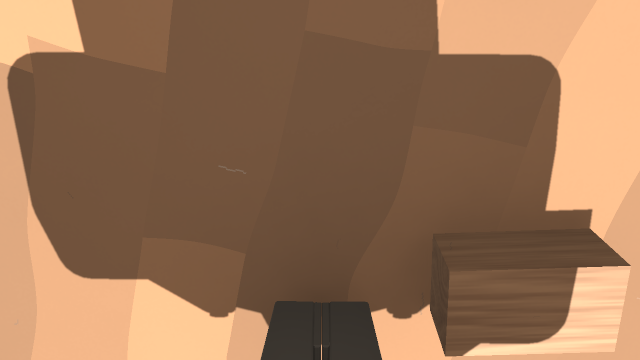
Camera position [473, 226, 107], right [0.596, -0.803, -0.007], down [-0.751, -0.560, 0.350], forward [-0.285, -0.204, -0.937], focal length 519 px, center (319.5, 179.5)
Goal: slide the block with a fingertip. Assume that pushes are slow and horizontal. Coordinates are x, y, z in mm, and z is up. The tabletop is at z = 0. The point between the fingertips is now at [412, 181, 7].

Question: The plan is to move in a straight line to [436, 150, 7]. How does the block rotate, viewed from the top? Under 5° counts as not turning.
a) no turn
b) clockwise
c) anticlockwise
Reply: c
